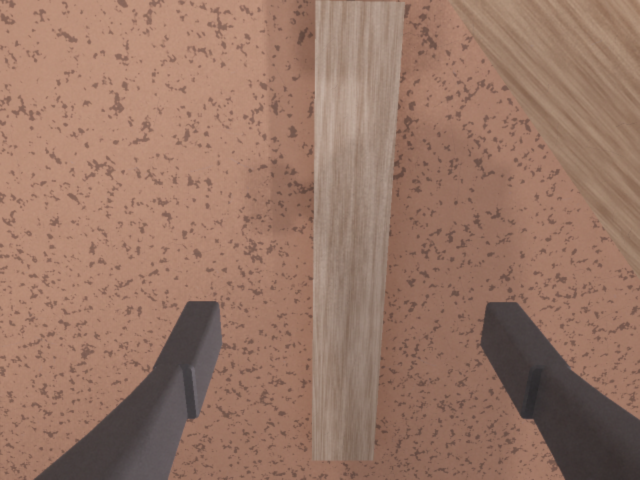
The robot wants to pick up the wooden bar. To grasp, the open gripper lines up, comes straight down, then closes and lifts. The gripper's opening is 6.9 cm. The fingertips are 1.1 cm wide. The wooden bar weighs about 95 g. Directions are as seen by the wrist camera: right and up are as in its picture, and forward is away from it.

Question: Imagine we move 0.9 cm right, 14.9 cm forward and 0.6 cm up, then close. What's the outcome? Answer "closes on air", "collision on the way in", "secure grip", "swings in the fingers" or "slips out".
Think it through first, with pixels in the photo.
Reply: Open fingertips: [290, 267] and [409, 268]
Their height above the table: 0.6 cm
Way in: clear.
The fingers overlap it by 0.8 cm from their tips.
Width at the pads: 4.0 cm
Once gripped, the pads press on it head-on.
Weight: about 95 g
Center of mass: [349, 268], 0.2 cm horizontally from the middle of where it's gripped
The pads can hold that.
Answer: secure grip
